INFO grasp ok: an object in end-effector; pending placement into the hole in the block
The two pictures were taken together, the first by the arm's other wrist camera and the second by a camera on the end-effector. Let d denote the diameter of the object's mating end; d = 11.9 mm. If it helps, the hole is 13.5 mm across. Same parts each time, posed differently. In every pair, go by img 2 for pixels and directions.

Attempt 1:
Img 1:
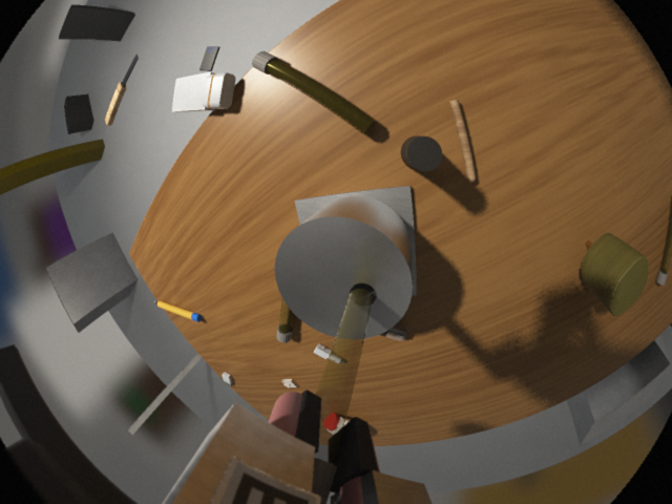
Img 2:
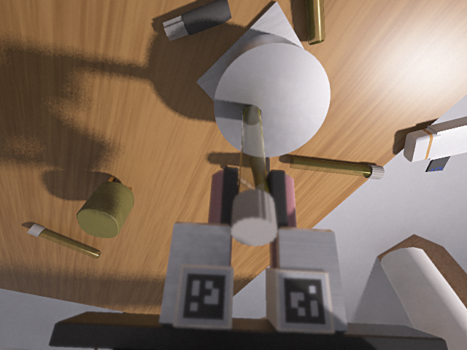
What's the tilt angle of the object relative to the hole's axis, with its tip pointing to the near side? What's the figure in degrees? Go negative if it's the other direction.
0
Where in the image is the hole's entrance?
(251, 115)
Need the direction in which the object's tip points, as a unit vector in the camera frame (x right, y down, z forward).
[0.07, -0.62, 0.78]
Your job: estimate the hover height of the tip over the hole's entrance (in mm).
0.4

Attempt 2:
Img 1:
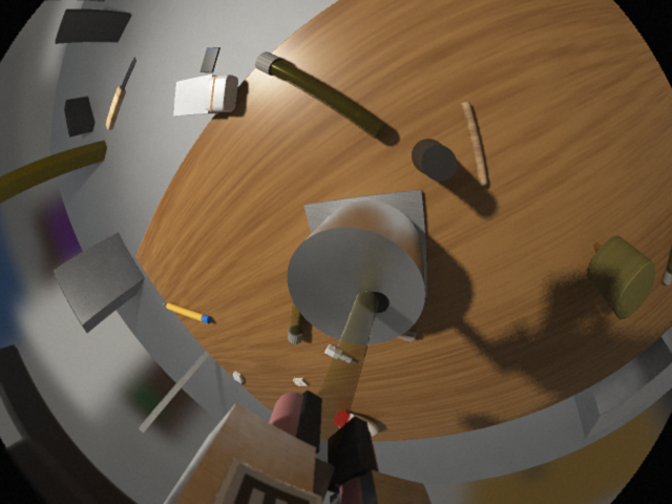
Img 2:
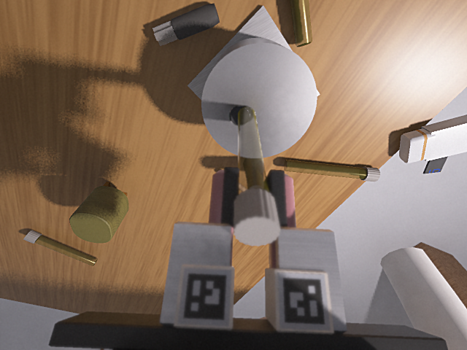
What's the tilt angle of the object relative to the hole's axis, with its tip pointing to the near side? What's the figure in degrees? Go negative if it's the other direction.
2
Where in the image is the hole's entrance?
(239, 116)
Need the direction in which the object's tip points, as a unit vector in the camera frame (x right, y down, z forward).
[0.02, -0.61, 0.79]
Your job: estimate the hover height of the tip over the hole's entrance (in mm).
0.4
